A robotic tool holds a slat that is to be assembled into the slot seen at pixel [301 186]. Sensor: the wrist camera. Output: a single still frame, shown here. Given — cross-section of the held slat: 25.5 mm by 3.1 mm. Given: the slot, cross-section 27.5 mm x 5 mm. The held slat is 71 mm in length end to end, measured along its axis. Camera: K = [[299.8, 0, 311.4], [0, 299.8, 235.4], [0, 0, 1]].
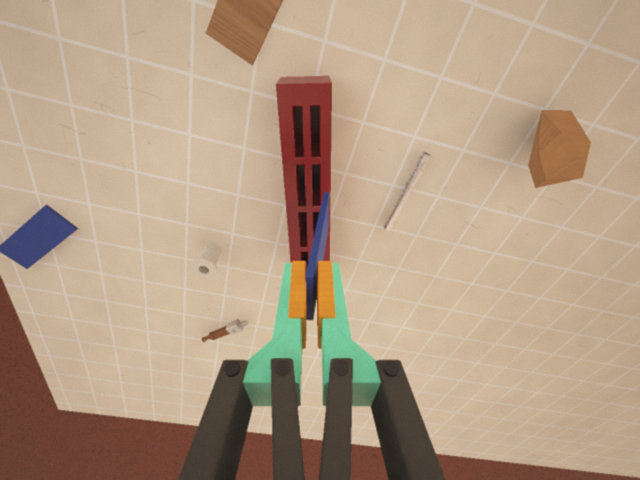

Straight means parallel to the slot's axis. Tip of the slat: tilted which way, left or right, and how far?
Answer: 8° to the right
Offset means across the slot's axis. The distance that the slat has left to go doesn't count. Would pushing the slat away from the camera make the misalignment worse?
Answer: Yes
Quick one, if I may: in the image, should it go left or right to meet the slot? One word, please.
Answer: left
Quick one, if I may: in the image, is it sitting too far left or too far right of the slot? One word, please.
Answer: right
